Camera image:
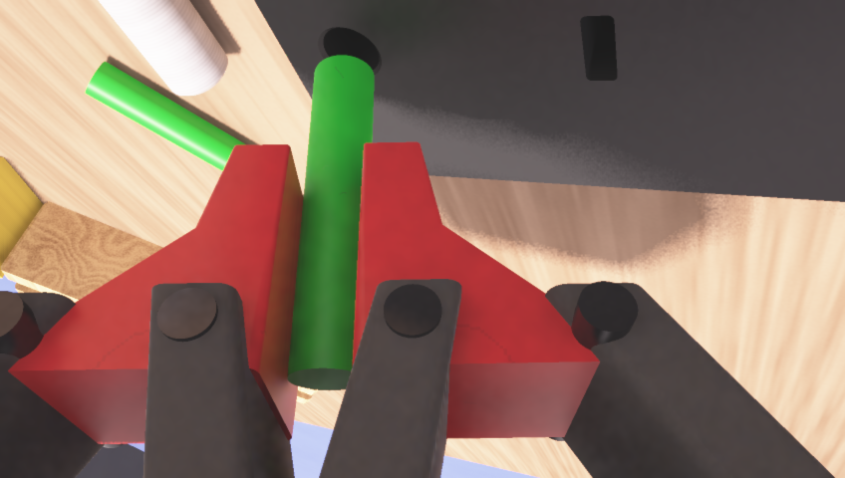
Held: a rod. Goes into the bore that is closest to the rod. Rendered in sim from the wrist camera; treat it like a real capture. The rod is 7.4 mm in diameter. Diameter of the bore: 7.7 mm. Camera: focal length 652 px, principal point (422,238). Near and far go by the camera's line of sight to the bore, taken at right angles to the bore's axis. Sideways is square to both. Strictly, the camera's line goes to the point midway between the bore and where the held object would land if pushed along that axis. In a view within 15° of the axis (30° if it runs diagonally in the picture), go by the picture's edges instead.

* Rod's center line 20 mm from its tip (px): (336,214)
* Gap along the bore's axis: 4 mm

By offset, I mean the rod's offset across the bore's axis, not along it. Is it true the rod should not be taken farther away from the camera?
No

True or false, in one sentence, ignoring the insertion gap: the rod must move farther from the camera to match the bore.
True, it must move farther from the camera.
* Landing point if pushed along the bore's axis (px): (356,52)
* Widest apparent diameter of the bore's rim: 61 px
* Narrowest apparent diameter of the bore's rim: 39 px
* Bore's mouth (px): (349,53)
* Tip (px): (344,76)
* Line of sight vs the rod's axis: 47°
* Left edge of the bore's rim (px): (322,39)
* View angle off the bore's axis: 50°
